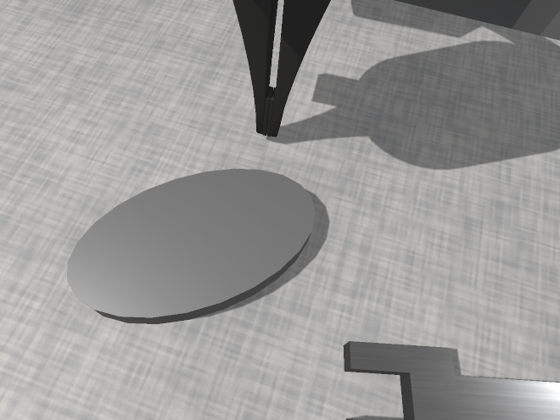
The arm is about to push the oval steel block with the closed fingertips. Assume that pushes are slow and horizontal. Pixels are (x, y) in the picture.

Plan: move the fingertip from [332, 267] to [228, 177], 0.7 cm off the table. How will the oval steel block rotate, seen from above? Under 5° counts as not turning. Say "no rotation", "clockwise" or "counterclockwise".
counterclockwise
